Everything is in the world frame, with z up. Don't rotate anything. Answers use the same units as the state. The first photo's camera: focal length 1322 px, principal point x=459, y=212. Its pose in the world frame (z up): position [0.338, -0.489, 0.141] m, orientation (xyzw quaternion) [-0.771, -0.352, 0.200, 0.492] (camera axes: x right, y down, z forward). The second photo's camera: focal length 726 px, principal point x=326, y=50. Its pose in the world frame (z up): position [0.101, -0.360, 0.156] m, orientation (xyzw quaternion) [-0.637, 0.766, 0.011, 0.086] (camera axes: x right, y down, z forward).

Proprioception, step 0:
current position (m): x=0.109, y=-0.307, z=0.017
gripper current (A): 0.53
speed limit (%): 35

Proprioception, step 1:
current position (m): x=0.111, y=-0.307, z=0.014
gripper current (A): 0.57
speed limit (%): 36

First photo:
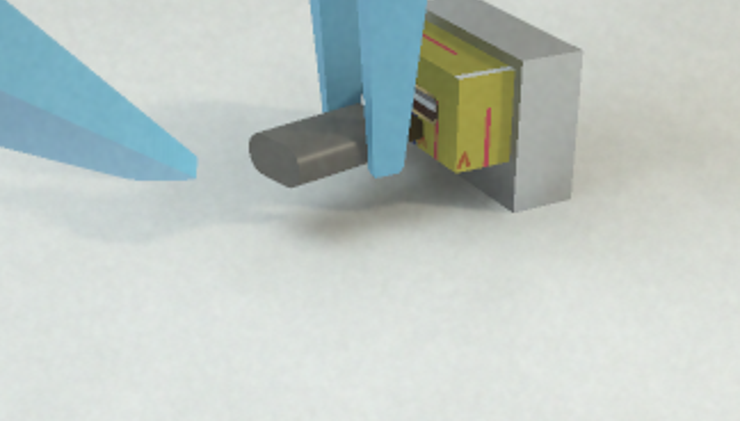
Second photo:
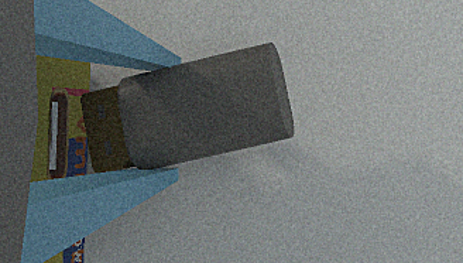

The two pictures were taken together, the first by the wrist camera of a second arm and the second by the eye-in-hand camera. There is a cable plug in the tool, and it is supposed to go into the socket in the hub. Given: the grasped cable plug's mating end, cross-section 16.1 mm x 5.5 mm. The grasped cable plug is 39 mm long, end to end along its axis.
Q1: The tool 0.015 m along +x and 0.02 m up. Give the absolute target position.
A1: x=0.126, y=-0.307, z=0.034

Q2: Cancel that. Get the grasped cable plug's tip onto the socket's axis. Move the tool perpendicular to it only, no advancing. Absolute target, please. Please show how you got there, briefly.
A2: Now at x=0.111, y=-0.307, z=0.014
Move by x=0.000, y=0.000, z=0.004
x: 0.111 + 0.000 = 0.111
y: -0.307 + 0.000 = -0.307
z: 0.014 + 0.004 = 0.018
Final answer: x=0.111, y=-0.307, z=0.018
